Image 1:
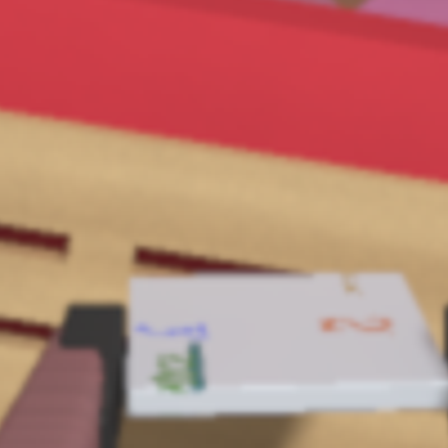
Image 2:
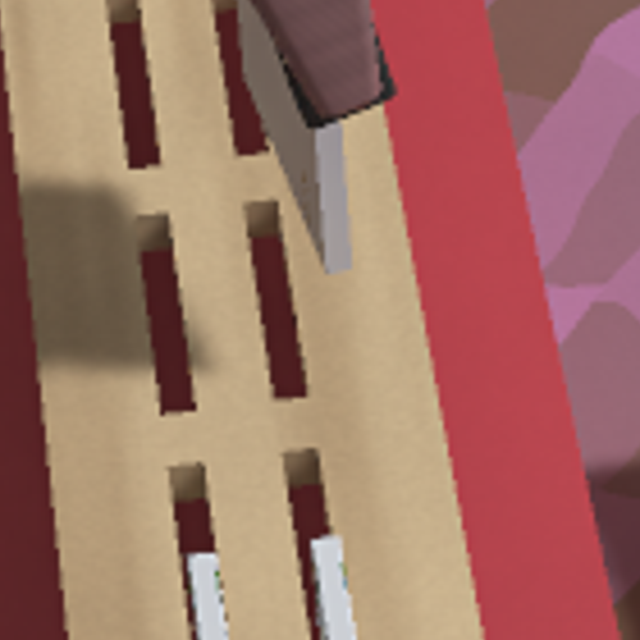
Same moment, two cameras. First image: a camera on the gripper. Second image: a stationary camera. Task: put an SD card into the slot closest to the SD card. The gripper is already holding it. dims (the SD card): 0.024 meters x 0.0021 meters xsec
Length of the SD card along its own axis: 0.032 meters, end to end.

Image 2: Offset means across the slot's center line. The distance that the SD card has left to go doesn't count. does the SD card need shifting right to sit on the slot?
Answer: no

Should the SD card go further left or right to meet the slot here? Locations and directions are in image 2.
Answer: left

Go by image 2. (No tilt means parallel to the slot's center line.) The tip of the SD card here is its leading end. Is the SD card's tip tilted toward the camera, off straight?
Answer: No.

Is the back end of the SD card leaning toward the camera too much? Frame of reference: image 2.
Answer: Yes

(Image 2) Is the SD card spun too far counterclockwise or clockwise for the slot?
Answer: Counterclockwise
